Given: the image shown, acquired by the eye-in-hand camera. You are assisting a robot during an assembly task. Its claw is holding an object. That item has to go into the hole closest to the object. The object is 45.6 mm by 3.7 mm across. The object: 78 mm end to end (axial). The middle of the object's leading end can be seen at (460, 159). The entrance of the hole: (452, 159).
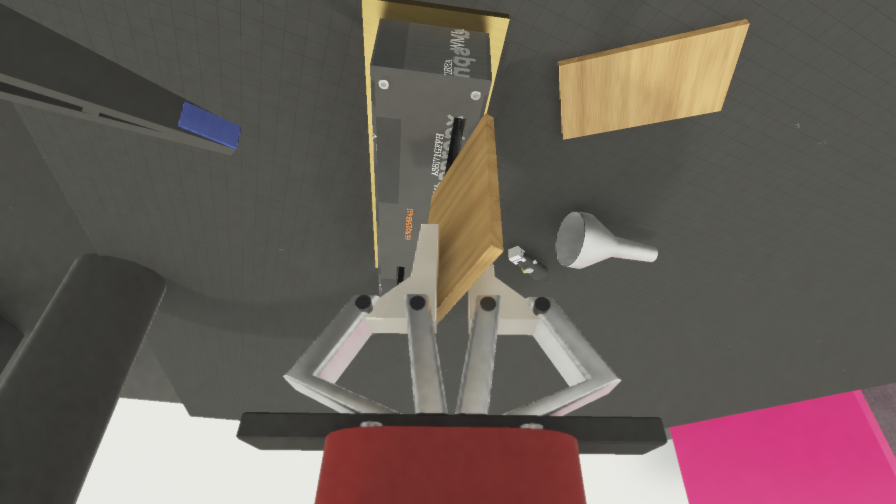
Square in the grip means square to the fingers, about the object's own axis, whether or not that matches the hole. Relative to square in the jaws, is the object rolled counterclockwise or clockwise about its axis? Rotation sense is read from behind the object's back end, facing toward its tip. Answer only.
clockwise

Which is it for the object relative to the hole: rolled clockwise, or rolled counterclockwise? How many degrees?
clockwise, 22°

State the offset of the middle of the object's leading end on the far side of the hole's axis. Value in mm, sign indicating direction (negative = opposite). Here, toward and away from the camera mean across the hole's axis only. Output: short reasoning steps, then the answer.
Tip at (460, 159), hole at (452, 159)
Gap along the axis ≈ 11.5 mm
Pushed straight in, it lands at (460, 140)
Its miss has a component of 18.9 px towards the camera
Scale that way ≈ 1.64 px/mm
Offset = 18.9 / 1.64 = 11.5 mm
Final answer: -11.5

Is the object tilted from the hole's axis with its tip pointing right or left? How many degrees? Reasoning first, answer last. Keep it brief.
Tip at (460, 159)
50 mm back along its center line: (456, 234)
If it were straight, that would be at (459, 258)
The difference has a component of 3.7 px left
At about 2.87 px/mm, that's 3.7 / 2.87 = 1.3 mm
Its back end leans asin(1.3 / 50) = 1° that way, so its tip points right
Final answer: right, 1°

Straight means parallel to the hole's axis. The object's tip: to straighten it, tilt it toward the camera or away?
Toward, by 15°.

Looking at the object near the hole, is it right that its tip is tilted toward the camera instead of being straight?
No
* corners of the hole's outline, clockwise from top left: (454, 118), (465, 119), (451, 192), (441, 191)
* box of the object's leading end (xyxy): [431, 112, 493, 198]
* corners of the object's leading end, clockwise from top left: (485, 112), (493, 117), (439, 198), (431, 195)
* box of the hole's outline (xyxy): [441, 118, 465, 192]
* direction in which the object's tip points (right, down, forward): [0.04, -0.67, 0.74]
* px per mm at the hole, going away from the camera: 1.6
